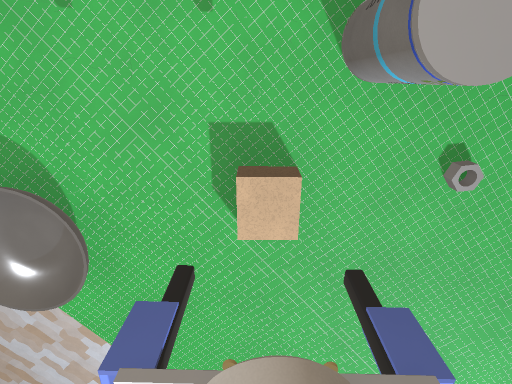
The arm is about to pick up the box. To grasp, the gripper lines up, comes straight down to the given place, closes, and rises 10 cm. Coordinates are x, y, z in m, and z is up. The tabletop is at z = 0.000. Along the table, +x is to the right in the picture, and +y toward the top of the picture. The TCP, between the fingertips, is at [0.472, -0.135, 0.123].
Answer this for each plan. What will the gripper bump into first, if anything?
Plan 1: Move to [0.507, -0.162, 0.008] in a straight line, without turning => The box
